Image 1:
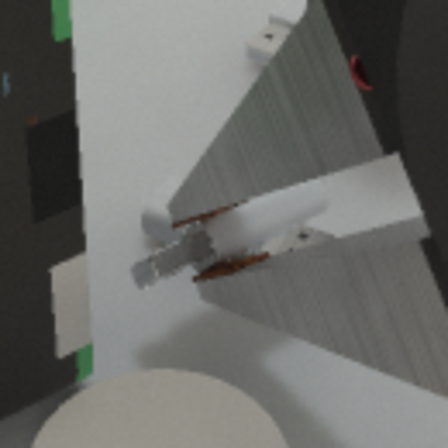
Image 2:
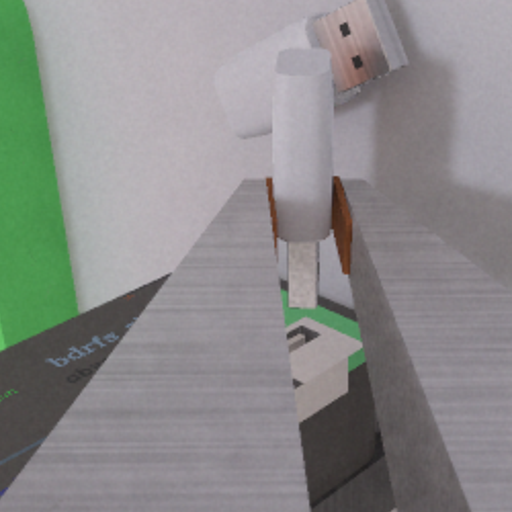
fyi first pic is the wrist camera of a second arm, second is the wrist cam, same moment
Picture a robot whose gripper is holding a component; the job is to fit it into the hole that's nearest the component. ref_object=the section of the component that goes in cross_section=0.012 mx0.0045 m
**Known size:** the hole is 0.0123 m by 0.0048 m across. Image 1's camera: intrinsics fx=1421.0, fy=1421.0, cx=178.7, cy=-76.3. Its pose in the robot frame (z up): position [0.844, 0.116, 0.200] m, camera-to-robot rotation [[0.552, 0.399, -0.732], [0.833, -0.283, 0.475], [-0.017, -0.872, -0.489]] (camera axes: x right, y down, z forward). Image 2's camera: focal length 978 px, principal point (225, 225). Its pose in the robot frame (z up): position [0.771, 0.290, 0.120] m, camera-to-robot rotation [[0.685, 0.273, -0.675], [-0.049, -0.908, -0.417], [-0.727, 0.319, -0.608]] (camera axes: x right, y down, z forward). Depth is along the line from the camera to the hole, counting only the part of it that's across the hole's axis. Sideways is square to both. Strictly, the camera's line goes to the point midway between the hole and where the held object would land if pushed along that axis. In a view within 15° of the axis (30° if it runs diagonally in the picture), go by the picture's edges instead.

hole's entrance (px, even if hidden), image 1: (62, 291)
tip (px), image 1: (143, 273)
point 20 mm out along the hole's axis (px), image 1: (155, 248)
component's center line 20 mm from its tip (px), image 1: (234, 231)
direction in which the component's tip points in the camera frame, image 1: [-0.85, 0.28, -0.45]
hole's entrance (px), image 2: (287, 343)
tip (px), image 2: (304, 289)
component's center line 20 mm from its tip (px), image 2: (303, 174)
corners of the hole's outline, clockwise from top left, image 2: (251, 352), (301, 324), (321, 334), (272, 363)
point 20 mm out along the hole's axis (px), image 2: (284, 237)
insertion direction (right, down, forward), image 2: [0.05, 0.91, 0.42]
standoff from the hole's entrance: 13.4 mm
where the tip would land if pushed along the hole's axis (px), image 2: (305, 361)
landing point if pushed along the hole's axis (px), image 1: (78, 303)
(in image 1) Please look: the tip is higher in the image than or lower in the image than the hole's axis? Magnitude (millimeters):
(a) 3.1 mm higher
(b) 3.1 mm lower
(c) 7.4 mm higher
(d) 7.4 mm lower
b
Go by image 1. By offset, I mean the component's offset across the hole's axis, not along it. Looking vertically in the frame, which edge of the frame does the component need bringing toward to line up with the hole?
The top edge
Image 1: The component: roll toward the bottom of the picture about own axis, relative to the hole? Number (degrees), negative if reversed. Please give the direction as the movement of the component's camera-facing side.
39.8
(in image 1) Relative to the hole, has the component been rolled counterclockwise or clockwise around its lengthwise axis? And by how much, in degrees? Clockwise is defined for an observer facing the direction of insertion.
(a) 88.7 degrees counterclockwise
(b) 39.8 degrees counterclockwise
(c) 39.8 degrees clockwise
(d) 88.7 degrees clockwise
b
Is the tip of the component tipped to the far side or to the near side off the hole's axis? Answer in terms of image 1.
far side
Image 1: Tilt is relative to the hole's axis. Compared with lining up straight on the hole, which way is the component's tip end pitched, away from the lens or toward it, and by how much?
Away from the lens, 1.5°
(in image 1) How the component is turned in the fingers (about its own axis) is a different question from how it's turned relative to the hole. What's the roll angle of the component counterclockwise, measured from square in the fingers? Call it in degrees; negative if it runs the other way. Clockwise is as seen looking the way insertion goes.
-6.8
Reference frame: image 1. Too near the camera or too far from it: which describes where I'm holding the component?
Too near the camera.
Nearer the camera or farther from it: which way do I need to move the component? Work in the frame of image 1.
Farther from it.
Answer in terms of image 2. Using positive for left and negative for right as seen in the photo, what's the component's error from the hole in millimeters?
-3.0 mm
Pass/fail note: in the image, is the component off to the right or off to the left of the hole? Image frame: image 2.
Off to the right
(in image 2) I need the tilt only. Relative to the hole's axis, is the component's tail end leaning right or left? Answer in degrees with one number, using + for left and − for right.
-0.6
